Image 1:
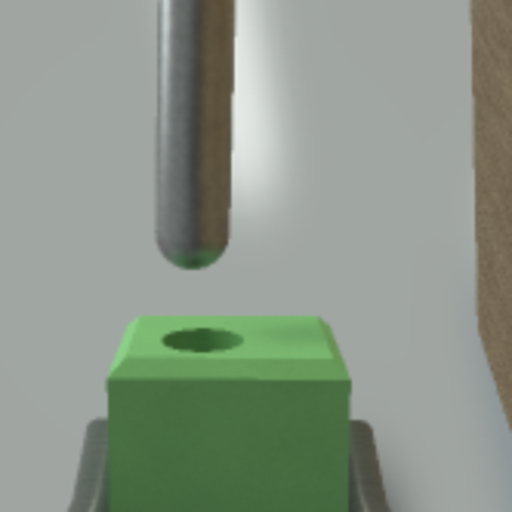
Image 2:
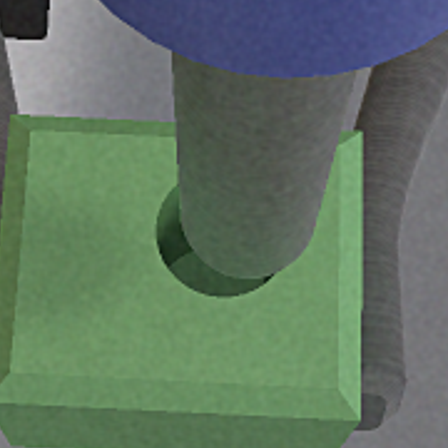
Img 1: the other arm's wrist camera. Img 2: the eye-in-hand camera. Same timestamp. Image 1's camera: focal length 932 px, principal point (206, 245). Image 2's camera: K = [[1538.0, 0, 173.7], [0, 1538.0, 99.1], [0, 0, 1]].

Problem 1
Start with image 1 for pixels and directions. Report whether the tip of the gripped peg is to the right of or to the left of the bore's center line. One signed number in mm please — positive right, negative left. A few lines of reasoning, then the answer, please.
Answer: Tip at (191, 268), bore at (202, 339)
Gap along the axis ≈ 10.0 mm
Pushed straight in, it lands at (192, 335)
Its miss has a component of 10.5 px left
Scale that way ≈ 6.84 px/mm
Offset = 10.5 / 6.84 = 1.5 mm
=> -1.5
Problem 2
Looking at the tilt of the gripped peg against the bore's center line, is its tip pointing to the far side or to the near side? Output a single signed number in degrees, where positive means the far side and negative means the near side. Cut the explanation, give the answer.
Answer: -1
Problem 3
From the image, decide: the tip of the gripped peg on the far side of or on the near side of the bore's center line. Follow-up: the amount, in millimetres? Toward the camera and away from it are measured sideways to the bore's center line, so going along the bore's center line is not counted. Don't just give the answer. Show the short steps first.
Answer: Image 1: tip at (191, 268), bore at (202, 339)
Image 2: tip at (246, 227), bore at (223, 231)
Let g be the gap along the axis, d the offset away from image 1's camera, and s the offset to the right in image 1
s ≈ -1.5 mm
In image 1 it looks 10.3 mm out along the axis: 0.96 g + 0.28 d = 10.3
In image 2 it looks 0.6 mm out along the axis: 0.28 g - 0.95 d - 0.13 s = 0.6
Solving: g = 10.0 mm, d = 2.5 mm
=> far side, 2.5 mm
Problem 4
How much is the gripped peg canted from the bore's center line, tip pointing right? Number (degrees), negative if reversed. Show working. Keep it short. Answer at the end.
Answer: Tip at (191, 268)
30 mm back along its center line: (195, 60)
If it were straight, that would be at (190, 59)
The difference has a component of 5.8 px right
At about 7.15 px/mm, that's 5.8 / 7.15 = 0.8 mm
Its tail end leans asin(0.8 / 30) = 2° that way, so its tip points left
=> -2
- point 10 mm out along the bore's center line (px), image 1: (202, 272)
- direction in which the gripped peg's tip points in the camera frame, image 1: [-0.02, 0.99, 0.16]
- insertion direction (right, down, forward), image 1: [0.00, 0.98, 0.19]
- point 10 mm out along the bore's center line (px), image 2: (227, 197)
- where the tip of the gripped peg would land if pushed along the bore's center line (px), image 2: (240, 258)
